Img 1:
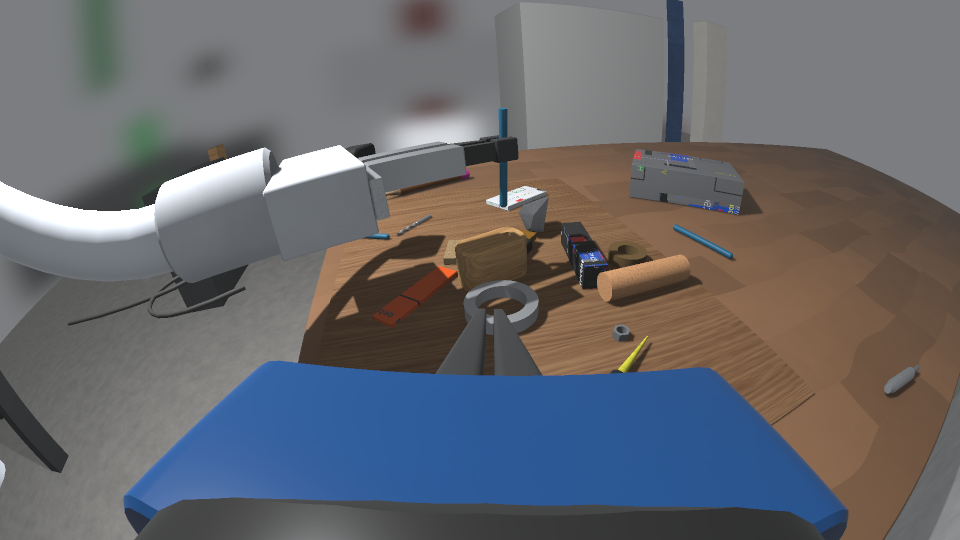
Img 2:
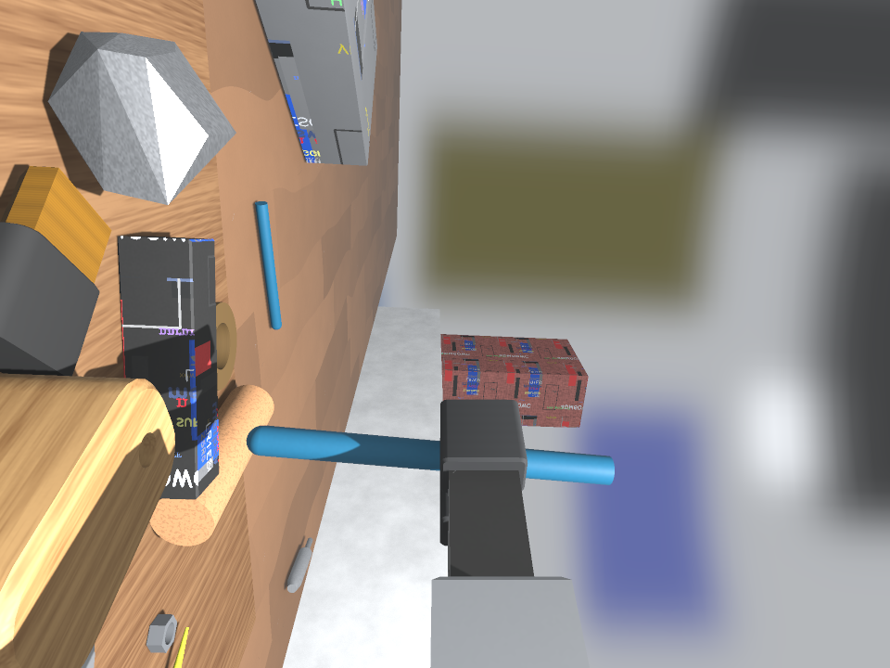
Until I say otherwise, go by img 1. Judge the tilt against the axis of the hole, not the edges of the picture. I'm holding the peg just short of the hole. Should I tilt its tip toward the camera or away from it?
Toward the camera.
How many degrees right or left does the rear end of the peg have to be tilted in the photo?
3° left.
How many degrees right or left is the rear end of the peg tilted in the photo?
3° right.
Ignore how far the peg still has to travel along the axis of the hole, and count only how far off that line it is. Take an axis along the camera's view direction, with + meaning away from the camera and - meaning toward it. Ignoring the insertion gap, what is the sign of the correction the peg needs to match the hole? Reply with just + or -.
-
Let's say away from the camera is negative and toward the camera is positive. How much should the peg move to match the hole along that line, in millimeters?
+4 mm
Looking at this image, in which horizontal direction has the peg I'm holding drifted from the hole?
To the left.
